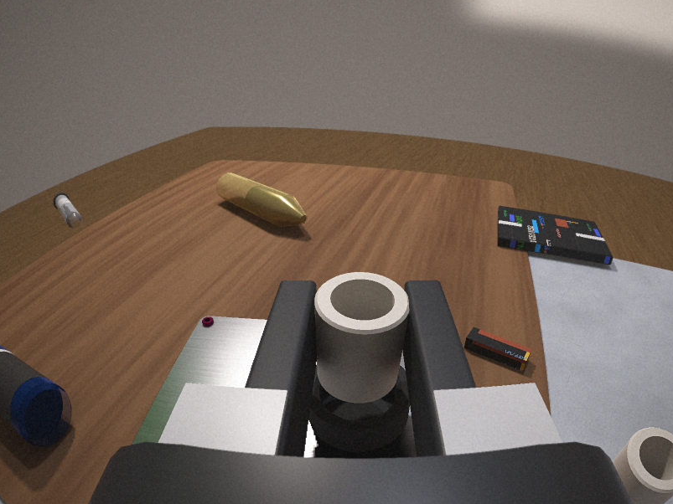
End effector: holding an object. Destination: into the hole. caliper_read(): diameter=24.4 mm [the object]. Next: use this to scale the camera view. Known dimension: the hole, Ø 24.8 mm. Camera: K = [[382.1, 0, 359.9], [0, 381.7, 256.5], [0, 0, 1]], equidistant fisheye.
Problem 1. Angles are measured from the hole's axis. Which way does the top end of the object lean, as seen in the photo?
Right
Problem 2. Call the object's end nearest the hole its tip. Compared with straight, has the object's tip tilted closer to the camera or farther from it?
Farther from the camera.
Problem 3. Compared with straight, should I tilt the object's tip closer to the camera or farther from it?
Closer to the camera.
